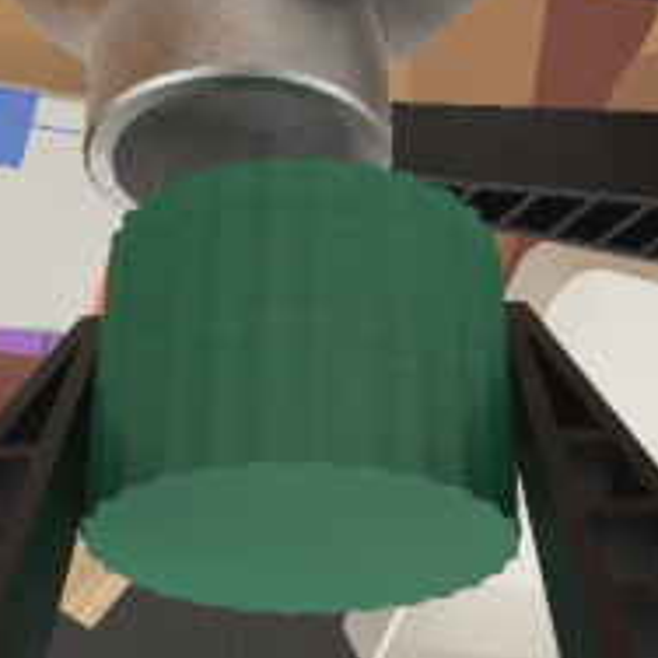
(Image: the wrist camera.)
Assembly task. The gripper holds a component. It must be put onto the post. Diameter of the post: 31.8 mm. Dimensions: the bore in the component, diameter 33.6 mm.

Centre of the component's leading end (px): (303, 267)
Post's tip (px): (238, 166)
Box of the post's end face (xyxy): [88, 74, 385, 243]
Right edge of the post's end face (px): (386, 166)
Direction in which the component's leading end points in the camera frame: [0.02, -0.83, 0.56]
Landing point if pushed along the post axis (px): (302, 165)
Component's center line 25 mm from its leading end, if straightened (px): (308, 512)
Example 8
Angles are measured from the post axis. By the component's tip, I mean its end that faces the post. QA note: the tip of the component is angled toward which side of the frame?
Right
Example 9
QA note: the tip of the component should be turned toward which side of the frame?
Left
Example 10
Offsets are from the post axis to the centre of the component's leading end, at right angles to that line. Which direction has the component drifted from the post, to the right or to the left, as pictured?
It has drifted to the right.
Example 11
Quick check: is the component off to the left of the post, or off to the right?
It's off to the right.
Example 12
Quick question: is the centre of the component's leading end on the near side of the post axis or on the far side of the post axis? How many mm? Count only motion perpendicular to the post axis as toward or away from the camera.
0 mm
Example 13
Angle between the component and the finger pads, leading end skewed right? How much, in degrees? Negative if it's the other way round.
+2
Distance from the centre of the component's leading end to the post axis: 7 mm
